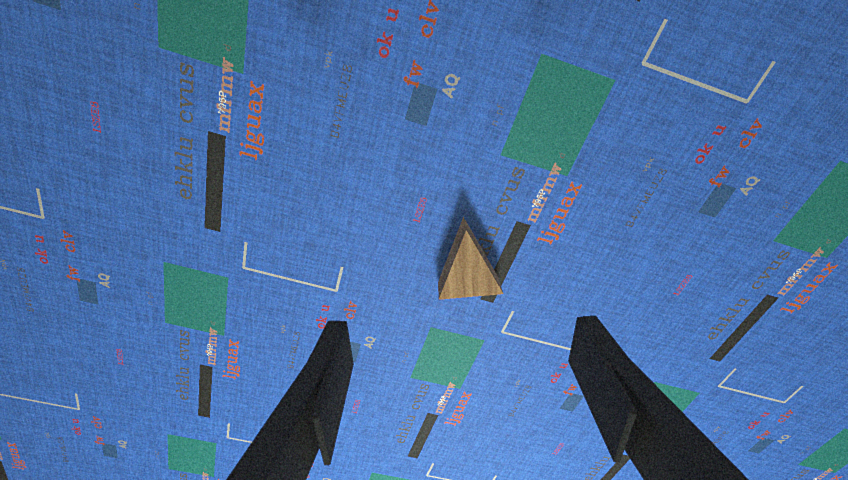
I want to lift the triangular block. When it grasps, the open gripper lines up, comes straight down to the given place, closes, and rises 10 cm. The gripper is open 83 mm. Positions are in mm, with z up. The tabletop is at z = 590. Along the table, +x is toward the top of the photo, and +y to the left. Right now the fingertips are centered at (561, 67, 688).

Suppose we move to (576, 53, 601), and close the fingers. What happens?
It's held firmly, and lifts cleanly.

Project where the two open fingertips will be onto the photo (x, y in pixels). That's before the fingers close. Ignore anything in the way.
(401, 214) and (548, 211)

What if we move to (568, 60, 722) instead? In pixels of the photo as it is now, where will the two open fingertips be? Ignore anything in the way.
(349, 407) and (642, 403)

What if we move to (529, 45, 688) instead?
(410, 401) and (610, 398)
